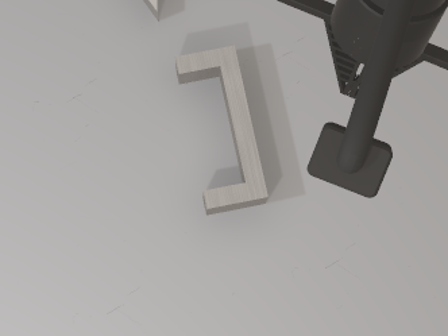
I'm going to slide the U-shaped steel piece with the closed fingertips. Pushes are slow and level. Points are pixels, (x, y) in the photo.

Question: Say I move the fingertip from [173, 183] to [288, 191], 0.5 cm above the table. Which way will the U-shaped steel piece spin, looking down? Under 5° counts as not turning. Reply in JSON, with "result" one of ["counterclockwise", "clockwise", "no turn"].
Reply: {"result": "counterclockwise"}
